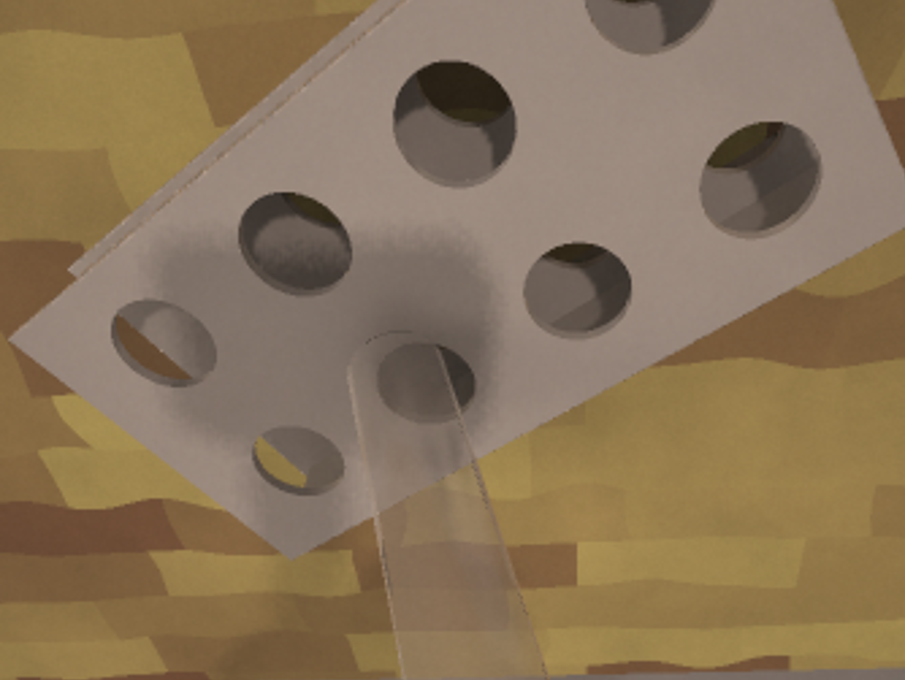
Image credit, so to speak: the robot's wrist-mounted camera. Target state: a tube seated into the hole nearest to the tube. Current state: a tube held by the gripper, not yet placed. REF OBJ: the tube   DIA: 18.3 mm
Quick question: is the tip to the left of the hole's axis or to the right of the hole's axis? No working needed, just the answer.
Left

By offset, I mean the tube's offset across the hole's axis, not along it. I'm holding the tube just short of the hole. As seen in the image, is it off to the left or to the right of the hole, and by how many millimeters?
To the left, 6 mm

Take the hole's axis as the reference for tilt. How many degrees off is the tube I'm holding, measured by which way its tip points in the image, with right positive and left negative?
-15°

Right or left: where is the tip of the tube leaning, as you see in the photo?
left

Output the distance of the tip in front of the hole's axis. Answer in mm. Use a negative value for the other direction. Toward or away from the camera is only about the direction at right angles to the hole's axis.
+5

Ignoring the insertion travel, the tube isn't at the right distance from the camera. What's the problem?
It's too close to the camera.
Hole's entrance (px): (426, 385)
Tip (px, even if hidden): (396, 370)
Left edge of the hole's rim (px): (376, 373)
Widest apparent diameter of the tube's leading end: 88 px
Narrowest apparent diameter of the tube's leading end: 73 px
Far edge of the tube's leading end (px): (390, 406)
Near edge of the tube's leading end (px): (402, 332)
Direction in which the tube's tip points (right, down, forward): [-0.25, -0.66, 0.71]
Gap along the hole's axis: 4 mm
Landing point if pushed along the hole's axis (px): (399, 358)
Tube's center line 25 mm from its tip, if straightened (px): (376, 456)
